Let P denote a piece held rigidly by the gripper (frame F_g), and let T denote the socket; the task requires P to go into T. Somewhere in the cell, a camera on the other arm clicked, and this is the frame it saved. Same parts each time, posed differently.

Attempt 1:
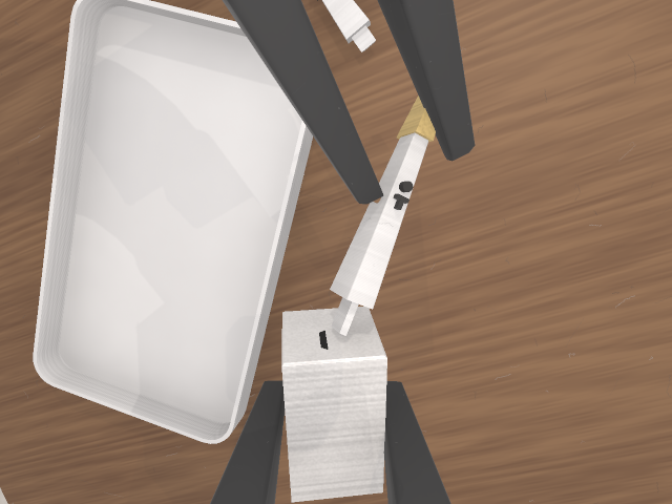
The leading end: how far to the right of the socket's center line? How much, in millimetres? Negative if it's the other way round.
3.8
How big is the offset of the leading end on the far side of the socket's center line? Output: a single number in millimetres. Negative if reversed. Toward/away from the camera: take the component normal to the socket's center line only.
0.6
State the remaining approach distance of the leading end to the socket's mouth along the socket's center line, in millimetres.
2.3 mm

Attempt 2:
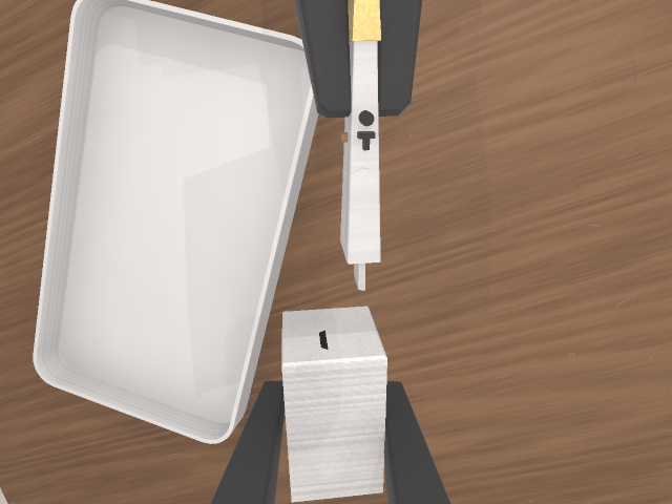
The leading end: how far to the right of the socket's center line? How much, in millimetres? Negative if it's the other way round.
9.4
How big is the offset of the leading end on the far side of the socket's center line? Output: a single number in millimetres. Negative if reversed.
0.6
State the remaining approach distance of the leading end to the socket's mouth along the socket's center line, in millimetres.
16.2 mm

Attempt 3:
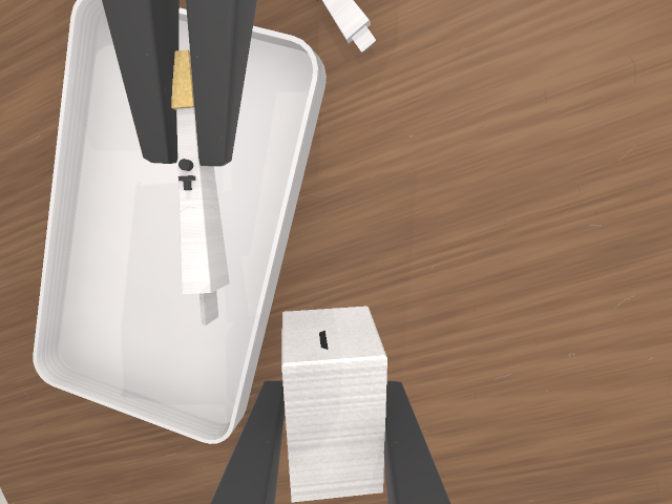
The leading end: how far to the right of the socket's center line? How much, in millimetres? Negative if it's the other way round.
-29.2
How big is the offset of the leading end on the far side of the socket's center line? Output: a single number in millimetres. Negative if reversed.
9.0
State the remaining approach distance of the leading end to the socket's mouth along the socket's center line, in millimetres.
4.1 mm

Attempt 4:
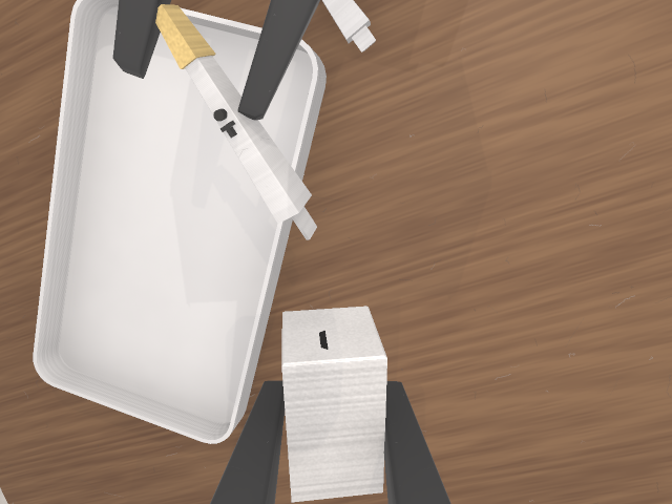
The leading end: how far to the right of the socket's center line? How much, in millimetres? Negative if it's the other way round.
-2.2
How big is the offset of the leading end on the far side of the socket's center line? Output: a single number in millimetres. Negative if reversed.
23.7
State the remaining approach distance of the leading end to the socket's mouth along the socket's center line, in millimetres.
21.3 mm

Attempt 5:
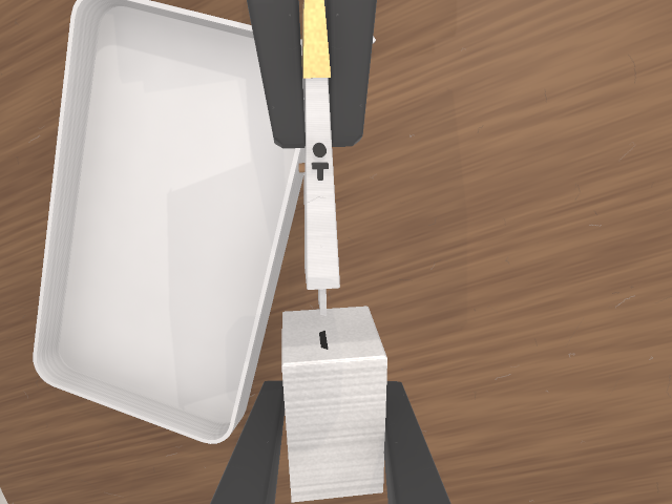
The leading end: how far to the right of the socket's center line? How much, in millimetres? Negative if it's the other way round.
0.0
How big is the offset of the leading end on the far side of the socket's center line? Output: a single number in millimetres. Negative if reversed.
0.0
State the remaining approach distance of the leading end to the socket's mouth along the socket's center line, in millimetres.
9.4 mm

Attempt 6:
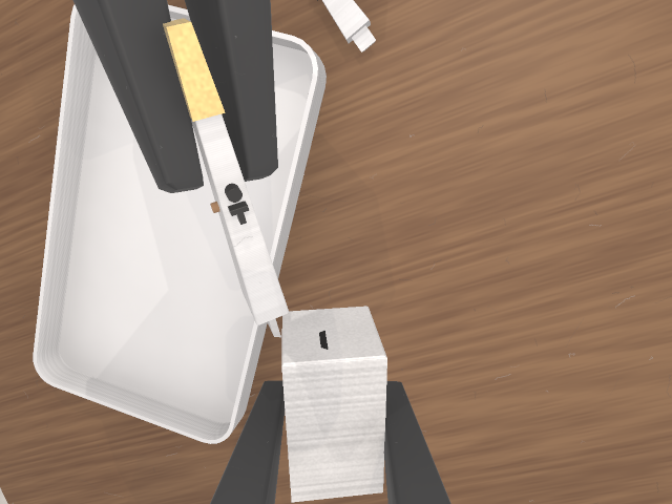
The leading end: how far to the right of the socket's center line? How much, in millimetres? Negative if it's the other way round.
-12.6
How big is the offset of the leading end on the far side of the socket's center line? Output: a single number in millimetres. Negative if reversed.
-3.2
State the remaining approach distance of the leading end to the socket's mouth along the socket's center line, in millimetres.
6.6 mm

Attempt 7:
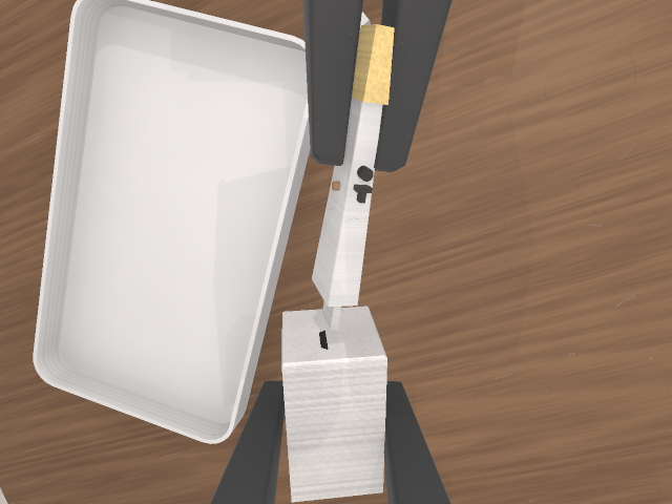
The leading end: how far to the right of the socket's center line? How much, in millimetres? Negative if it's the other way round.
1.6
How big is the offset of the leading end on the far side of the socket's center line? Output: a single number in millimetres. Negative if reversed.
-0.4
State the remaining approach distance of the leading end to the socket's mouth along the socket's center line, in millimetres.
5.7 mm
